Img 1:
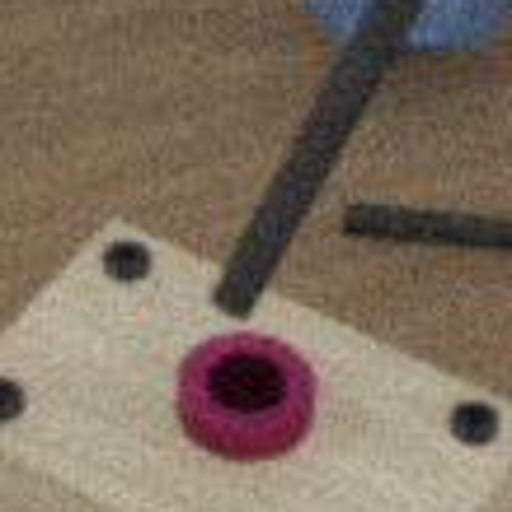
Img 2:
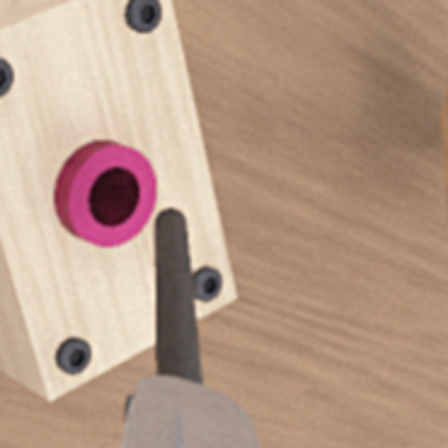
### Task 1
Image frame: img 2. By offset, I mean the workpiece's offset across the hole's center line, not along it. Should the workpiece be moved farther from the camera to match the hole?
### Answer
No
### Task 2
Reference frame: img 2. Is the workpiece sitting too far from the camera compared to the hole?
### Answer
Yes
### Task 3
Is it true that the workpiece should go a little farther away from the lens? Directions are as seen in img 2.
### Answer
No
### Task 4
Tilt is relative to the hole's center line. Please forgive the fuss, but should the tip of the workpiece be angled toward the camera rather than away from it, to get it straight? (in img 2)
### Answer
Yes
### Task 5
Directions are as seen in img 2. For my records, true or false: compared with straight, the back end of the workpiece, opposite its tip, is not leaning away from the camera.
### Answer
True
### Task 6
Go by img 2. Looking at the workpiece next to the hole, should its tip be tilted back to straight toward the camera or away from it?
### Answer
Its tip should be tilted back toward the camera.
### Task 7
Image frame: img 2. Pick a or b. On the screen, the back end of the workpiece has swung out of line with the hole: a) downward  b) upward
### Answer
a
